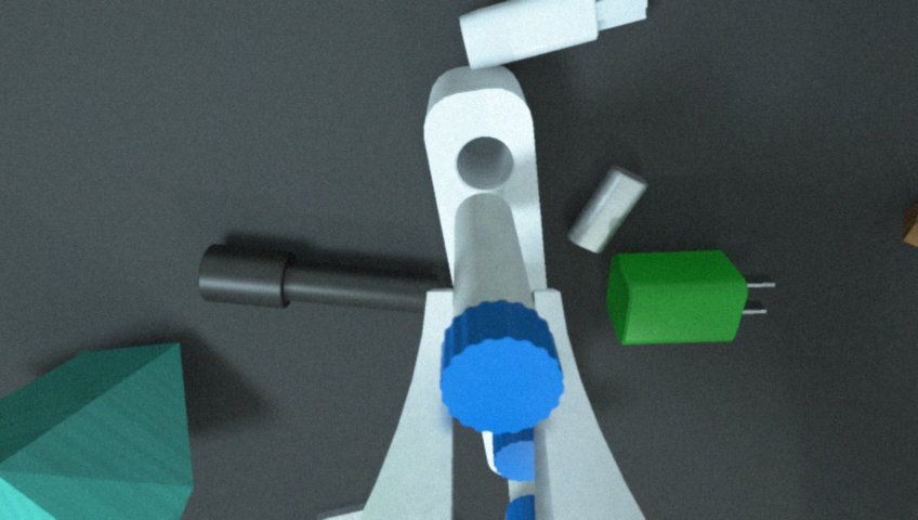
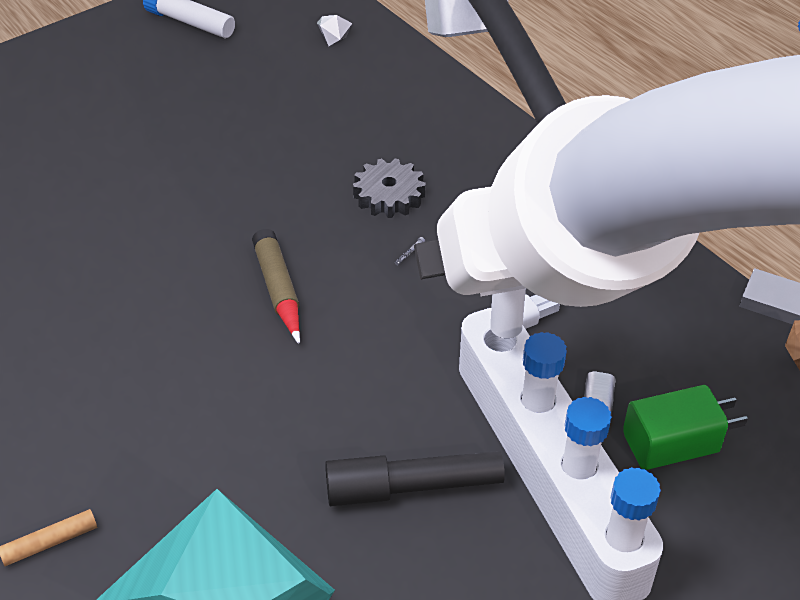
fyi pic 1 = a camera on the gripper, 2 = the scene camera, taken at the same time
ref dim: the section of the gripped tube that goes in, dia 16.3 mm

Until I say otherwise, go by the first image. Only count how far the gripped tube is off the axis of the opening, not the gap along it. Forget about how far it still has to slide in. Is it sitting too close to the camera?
No
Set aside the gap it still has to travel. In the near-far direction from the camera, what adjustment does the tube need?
Move it nearer the camera.
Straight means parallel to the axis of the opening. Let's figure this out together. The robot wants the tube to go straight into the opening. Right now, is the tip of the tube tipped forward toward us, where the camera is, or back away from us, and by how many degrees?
Back away from us, 4 degrees.
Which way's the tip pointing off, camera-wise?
Away from the camera.
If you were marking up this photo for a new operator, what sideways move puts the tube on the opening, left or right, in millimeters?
Right, 1.9 mm
